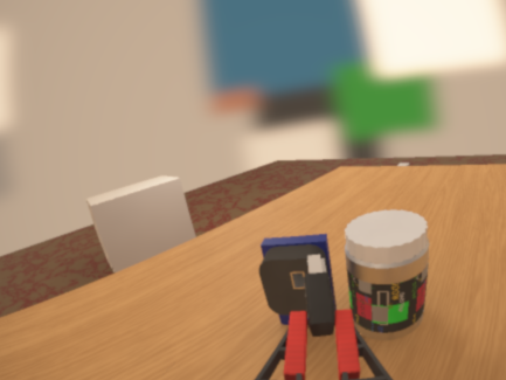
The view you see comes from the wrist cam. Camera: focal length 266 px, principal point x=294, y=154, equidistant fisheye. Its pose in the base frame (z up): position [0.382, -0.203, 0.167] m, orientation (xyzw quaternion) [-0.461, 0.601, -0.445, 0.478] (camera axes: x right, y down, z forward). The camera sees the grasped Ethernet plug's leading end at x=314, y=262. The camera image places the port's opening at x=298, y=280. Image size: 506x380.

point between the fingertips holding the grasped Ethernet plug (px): x=321, y=316
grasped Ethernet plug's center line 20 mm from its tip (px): x=317, y=288
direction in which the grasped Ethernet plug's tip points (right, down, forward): [-0.03, -0.34, 0.94]
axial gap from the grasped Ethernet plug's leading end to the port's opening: 16.6 mm
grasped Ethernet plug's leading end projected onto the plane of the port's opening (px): x=316, y=247
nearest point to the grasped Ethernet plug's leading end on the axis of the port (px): x=294, y=296

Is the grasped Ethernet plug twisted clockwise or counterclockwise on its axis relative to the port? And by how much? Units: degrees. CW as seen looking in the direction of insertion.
6° clockwise

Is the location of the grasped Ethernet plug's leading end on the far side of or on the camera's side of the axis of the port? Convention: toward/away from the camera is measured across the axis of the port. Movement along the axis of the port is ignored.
camera's side

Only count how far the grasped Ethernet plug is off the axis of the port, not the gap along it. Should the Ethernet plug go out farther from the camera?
Yes

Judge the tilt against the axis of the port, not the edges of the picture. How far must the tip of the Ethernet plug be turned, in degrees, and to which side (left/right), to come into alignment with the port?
12 degrees, right

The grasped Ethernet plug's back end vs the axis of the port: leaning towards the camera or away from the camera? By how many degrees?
8° away

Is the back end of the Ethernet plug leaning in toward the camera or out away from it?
away

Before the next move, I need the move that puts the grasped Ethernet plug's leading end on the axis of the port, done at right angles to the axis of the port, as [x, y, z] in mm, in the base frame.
[4.3, 14.6, -24.4]

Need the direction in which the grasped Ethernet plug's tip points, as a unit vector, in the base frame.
[0.97, -0.12, 0.20]

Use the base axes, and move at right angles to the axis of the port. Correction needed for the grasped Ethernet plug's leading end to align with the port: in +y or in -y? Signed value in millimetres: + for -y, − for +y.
-14.6

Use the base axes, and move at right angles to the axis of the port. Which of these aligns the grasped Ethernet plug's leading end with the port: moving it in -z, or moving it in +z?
-z

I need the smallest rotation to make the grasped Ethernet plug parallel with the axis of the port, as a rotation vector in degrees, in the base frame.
[3, 11, -9]
